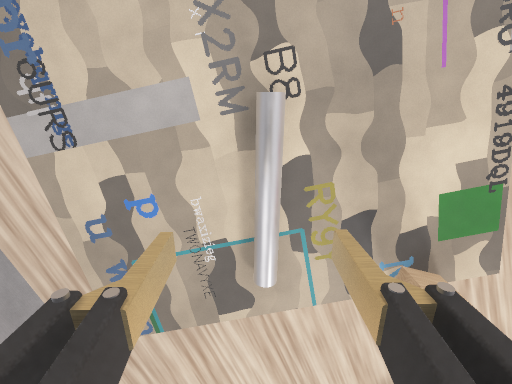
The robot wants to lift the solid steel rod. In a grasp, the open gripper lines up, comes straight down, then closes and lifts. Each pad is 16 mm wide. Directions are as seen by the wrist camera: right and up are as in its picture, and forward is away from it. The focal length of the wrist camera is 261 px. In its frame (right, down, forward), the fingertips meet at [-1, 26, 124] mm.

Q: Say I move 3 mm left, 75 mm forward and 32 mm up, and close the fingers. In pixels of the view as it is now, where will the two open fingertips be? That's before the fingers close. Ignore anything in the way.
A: [200, 184] and [299, 182]

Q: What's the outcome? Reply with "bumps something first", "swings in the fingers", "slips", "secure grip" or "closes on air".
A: secure grip
